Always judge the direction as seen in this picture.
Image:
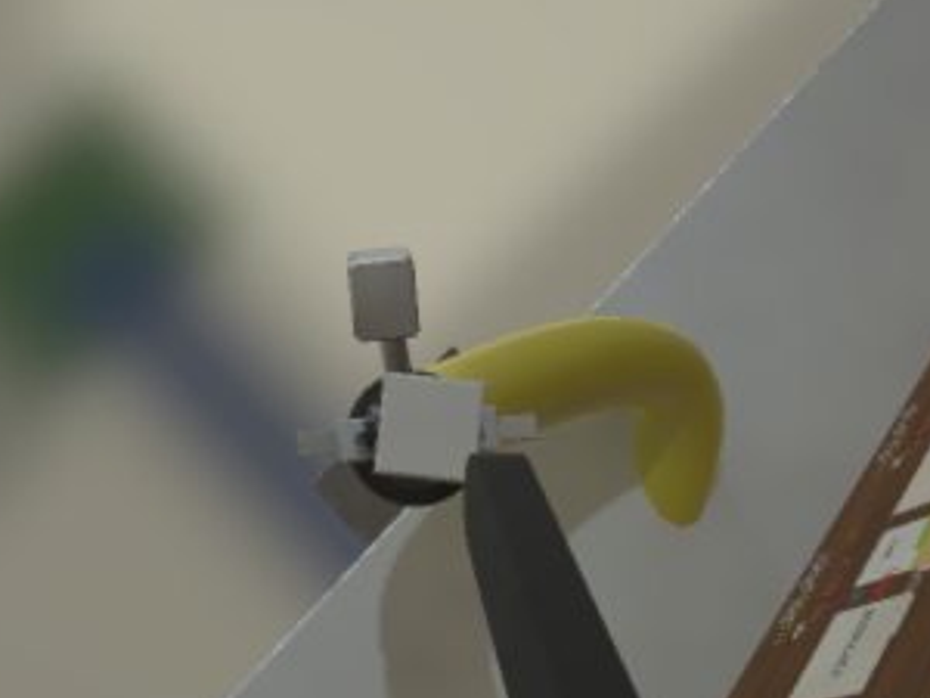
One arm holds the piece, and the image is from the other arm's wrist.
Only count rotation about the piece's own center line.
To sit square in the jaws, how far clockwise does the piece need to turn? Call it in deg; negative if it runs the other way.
-11
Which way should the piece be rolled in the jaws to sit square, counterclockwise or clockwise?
counterclockwise
